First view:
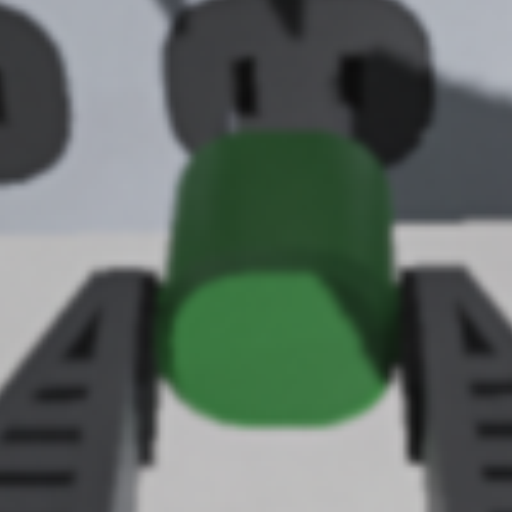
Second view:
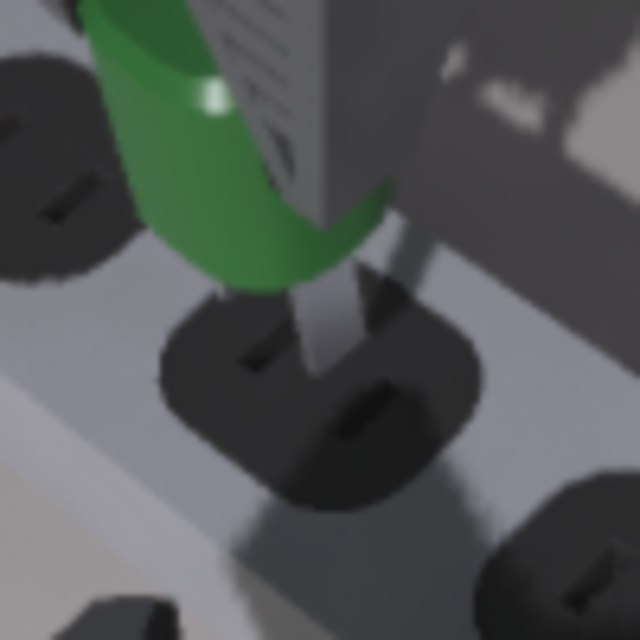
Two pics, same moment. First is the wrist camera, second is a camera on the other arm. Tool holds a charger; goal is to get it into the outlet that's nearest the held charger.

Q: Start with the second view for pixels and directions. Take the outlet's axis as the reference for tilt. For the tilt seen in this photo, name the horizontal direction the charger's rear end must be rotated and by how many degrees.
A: Left, 3.5°
